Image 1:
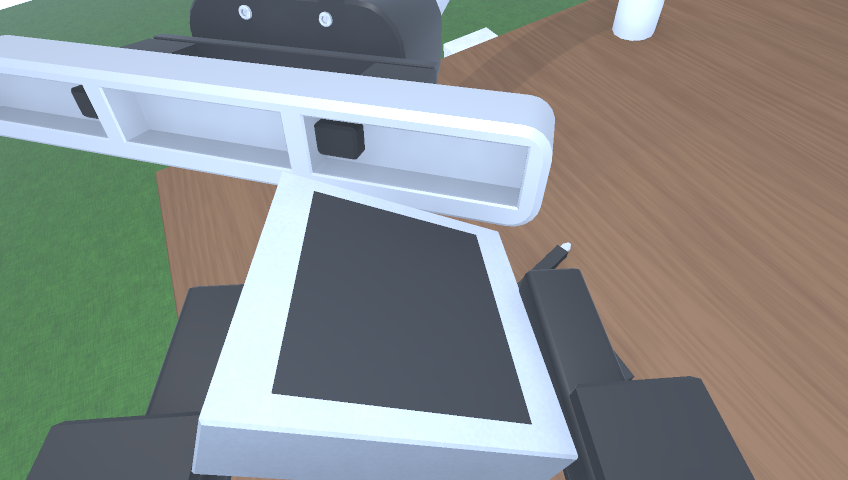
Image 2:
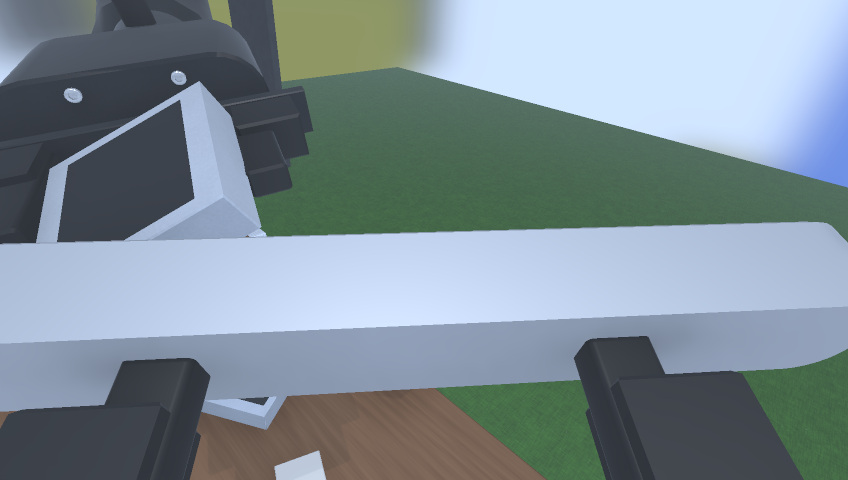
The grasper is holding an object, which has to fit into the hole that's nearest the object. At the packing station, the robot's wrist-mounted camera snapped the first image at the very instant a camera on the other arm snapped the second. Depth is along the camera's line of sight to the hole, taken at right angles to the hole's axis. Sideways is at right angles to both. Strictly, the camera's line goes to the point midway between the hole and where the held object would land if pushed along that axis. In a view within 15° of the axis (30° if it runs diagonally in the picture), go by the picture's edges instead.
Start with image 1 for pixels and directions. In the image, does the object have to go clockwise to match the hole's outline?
No.

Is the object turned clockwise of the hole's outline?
Yes.

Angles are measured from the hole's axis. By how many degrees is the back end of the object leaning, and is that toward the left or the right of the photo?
19°, toward the right.

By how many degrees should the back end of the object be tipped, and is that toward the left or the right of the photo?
19°, toward the left.

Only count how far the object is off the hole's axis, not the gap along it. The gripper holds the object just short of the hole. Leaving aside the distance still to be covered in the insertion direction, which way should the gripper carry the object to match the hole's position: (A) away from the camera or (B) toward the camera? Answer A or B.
B

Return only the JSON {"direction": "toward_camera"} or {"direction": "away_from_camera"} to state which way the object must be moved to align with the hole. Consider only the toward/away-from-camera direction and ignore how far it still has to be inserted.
{"direction": "toward_camera"}

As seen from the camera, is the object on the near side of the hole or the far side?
far

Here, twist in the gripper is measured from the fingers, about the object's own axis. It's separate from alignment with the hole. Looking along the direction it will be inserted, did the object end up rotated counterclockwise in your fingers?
No
